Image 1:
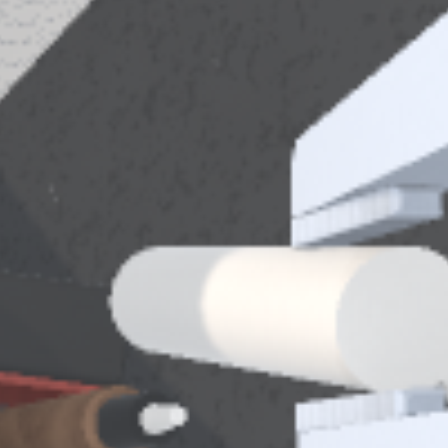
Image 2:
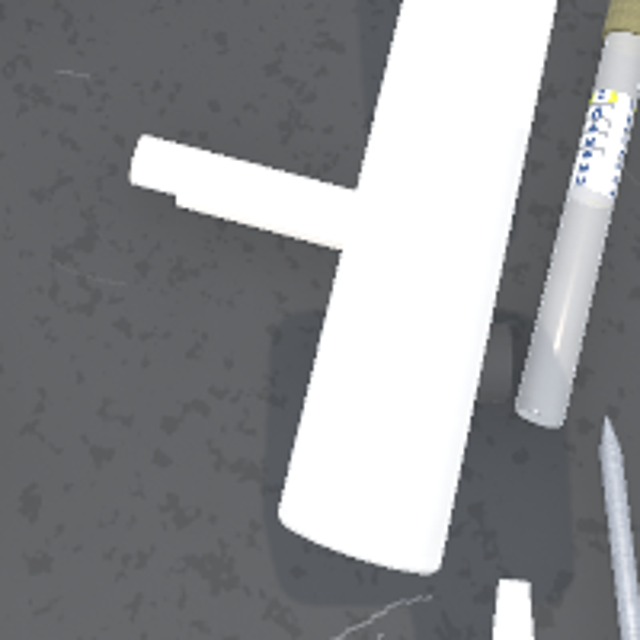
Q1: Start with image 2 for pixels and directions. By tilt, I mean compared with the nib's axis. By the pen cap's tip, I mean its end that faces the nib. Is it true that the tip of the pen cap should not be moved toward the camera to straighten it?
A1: No

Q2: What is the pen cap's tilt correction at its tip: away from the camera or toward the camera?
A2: The tip needs 2.7° toward the camera.

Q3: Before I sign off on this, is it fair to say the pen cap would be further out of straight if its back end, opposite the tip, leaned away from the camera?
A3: No

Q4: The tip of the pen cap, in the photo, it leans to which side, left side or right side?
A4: left

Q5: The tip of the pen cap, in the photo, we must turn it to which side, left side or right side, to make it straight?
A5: right

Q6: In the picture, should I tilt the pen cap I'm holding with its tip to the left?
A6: No

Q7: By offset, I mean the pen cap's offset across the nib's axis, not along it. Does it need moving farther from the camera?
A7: Yes.

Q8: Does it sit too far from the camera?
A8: No.

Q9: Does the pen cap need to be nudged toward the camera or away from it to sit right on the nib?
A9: Away from it

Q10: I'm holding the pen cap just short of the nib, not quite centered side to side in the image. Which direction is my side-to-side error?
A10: Leftward.
